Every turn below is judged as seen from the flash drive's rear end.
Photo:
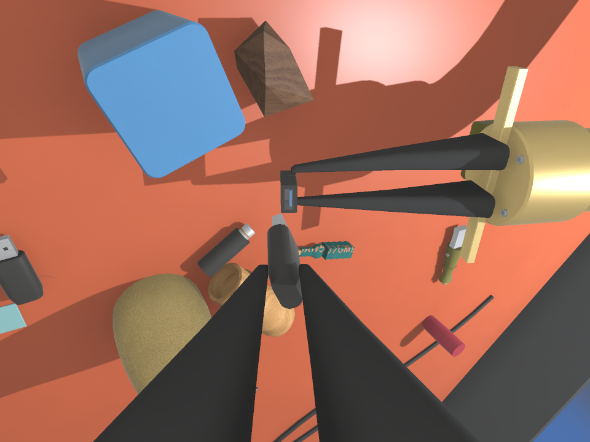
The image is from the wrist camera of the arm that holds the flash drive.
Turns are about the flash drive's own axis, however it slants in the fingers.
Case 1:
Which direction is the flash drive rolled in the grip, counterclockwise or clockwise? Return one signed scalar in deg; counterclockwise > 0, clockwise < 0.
21
